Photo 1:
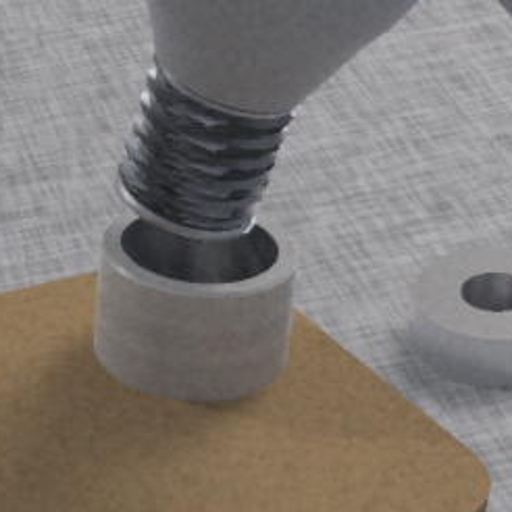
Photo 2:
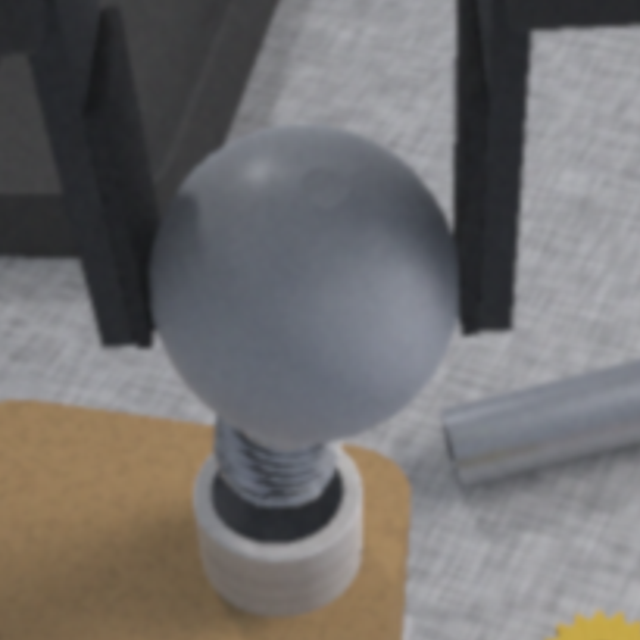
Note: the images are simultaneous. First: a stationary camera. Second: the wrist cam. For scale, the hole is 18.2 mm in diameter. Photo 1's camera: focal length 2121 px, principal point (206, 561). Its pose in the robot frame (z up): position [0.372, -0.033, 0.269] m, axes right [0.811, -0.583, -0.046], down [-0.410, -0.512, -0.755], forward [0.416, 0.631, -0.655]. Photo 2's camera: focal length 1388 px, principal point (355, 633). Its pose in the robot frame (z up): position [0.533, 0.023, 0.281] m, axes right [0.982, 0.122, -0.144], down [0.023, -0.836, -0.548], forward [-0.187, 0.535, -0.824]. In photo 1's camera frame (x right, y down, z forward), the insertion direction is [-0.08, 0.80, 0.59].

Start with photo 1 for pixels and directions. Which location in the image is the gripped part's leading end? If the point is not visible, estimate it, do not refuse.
(182, 203)
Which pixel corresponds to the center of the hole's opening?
(199, 245)
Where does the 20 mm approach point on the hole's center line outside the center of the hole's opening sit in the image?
(214, 80)
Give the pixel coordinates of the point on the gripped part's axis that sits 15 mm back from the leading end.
(223, 87)
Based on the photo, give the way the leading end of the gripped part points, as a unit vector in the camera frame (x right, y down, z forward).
[-0.31, 0.74, 0.59]
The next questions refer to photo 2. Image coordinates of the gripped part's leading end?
(274, 453)
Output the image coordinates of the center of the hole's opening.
(277, 490)
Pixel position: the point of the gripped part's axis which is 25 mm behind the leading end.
(294, 350)
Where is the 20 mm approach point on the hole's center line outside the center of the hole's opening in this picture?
(270, 389)
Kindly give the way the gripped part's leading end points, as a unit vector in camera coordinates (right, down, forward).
[-0.14, 0.36, 0.92]
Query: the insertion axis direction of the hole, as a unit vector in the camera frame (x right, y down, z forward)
[0.00, 0.53, 0.85]
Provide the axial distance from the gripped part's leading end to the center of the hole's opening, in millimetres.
4
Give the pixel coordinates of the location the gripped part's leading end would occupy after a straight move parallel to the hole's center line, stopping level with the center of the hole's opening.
(276, 472)
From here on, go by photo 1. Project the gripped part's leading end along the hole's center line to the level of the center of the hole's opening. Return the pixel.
(180, 235)
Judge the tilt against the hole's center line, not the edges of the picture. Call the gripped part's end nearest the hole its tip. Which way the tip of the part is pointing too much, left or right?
It points too much to the left.
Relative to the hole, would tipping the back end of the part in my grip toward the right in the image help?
No
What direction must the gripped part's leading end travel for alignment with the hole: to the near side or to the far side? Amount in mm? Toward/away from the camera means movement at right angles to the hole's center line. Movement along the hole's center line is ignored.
2 mm to the near side
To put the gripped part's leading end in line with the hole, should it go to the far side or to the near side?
Near side
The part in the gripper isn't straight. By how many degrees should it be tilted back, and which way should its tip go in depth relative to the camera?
2°, tip toward the camera
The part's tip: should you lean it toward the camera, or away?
toward
